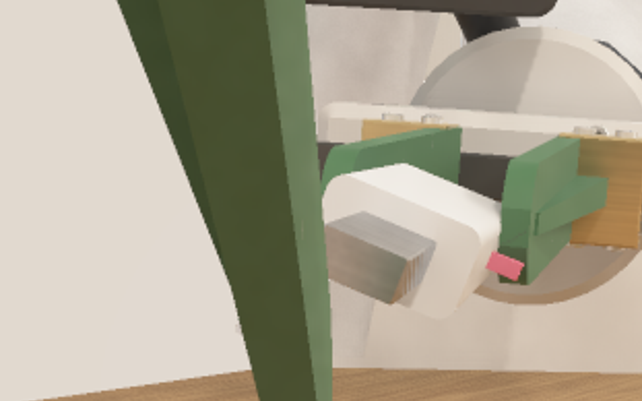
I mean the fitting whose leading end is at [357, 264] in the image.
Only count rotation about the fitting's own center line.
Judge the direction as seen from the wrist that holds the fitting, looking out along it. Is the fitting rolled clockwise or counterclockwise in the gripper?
Counterclockwise

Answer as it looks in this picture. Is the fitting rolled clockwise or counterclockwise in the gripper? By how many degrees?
Clockwise, 18°

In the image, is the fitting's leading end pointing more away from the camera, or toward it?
Toward

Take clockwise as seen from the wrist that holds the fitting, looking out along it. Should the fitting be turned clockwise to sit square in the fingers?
Yes
